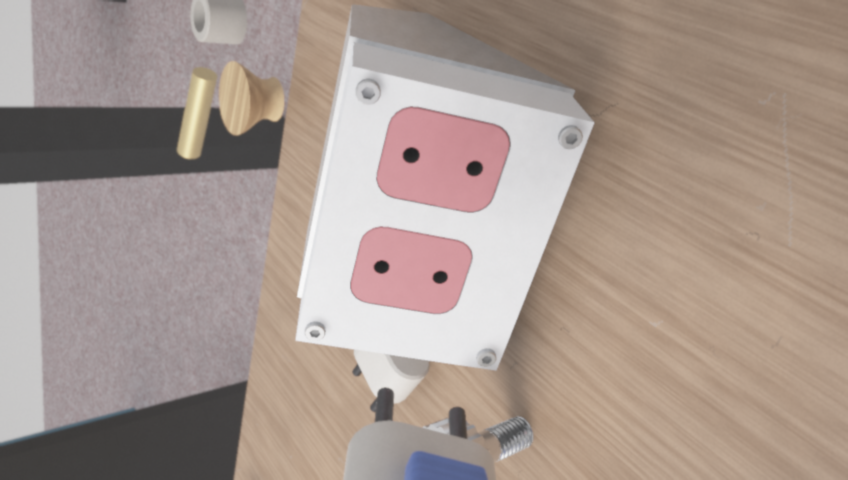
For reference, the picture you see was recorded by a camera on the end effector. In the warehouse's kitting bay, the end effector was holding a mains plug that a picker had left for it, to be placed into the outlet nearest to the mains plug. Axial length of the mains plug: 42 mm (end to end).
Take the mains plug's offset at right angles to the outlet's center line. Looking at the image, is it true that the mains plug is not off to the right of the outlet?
Yes

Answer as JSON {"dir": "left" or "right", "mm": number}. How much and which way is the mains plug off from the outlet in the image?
{"dir": "left", "mm": 1}

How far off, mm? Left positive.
1 mm

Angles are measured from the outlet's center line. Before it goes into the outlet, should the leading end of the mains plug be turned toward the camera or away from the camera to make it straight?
toward

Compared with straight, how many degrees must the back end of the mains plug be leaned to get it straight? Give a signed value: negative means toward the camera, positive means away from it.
+3°

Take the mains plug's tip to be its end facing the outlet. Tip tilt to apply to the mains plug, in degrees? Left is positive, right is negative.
+4°

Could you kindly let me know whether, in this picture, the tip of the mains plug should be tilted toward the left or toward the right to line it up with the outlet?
The tip should be tilted toward the left.

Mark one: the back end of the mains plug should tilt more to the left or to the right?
right

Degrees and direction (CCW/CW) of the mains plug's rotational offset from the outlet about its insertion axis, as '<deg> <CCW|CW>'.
5 CW

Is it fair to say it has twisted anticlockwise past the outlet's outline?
No

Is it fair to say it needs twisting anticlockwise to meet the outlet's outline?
Yes

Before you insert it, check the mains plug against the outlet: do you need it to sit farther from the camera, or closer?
Closer

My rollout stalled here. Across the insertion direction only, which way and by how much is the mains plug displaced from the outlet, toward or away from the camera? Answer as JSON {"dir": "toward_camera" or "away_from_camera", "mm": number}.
{"dir": "away_from_camera", "mm": 6}
